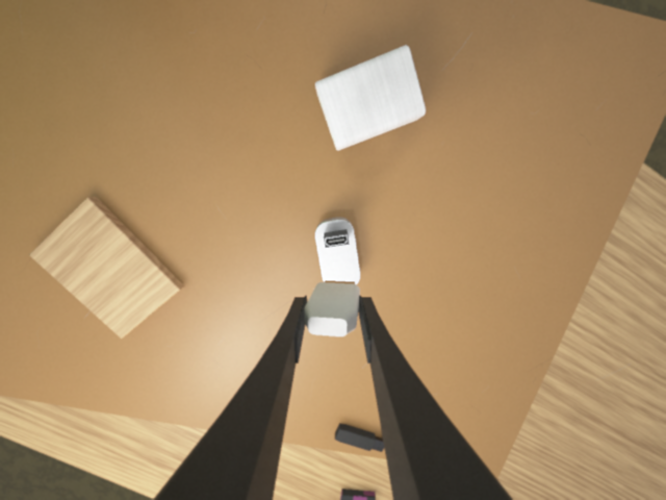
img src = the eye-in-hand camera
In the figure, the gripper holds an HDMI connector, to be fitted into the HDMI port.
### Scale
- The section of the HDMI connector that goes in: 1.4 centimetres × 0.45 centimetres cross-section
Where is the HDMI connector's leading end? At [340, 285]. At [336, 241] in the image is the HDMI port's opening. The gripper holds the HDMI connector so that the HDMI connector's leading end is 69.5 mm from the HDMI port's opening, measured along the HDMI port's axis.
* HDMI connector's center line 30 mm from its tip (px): [330, 317]
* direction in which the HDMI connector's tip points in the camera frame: [0.14, -0.28, 0.95]
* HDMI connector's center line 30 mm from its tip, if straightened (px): [342, 315]
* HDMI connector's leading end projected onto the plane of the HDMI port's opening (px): [337, 247]
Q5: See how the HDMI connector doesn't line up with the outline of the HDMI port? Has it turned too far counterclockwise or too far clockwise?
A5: clockwise
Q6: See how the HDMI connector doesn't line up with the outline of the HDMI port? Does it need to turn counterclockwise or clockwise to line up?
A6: counterclockwise
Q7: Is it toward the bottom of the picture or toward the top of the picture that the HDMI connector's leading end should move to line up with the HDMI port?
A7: up
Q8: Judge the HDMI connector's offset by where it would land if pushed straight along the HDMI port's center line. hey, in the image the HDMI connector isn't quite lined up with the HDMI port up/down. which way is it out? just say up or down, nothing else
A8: down
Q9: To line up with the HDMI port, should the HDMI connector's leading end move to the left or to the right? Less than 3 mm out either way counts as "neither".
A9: neither
